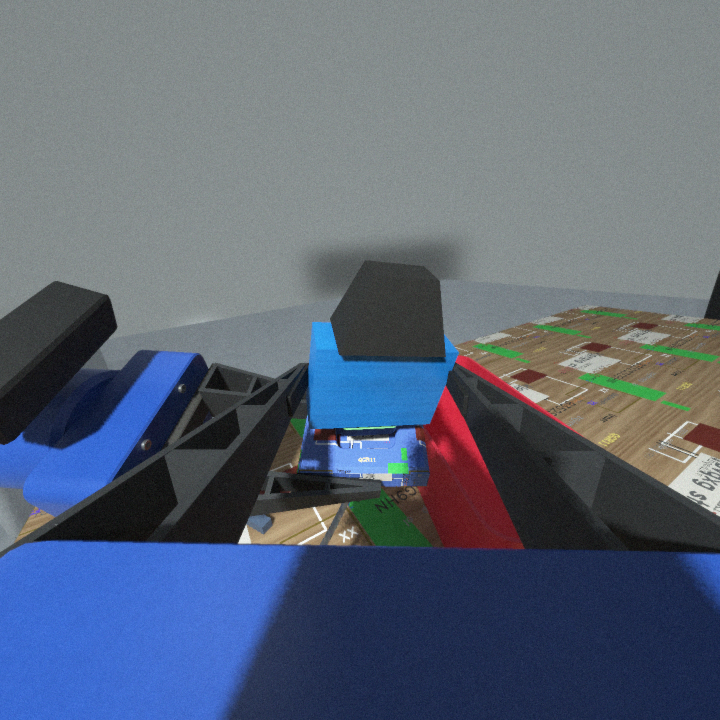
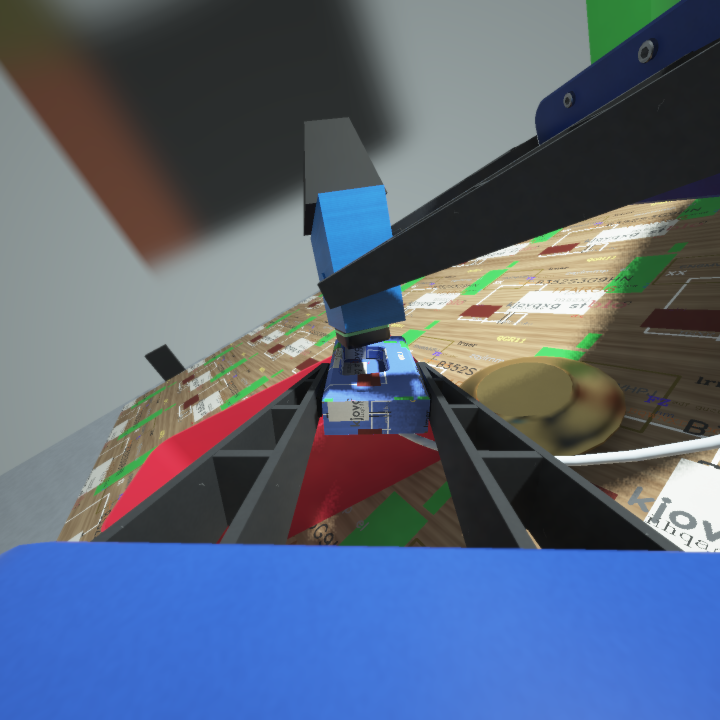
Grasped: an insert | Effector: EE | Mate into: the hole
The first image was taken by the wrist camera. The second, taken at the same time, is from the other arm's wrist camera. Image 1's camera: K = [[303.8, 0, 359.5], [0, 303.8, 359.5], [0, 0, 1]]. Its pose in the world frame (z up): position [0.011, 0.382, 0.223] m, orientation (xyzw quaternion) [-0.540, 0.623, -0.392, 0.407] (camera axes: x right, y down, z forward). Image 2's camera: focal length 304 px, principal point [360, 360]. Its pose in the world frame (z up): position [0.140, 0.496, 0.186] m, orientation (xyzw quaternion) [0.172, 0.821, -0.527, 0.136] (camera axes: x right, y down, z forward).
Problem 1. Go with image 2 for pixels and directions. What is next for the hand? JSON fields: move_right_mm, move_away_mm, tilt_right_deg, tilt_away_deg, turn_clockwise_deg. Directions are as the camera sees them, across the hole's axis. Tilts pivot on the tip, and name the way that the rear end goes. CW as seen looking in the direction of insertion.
{"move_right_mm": 0.4, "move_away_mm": 0.0, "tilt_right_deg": 10, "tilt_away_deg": -12, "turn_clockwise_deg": 13}
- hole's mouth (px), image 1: [365, 430]
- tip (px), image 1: [364, 421]
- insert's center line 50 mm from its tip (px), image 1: [385, 336]
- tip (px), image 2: [362, 340]
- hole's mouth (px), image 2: [363, 357]
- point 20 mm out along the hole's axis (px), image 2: [363, 312]
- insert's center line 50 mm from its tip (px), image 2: [338, 216]
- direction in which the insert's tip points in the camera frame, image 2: [0.19, 0.96, 0.20]
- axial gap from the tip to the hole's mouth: 7.7 mm
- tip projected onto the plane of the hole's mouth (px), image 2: [363, 357]
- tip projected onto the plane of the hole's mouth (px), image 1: [365, 430]
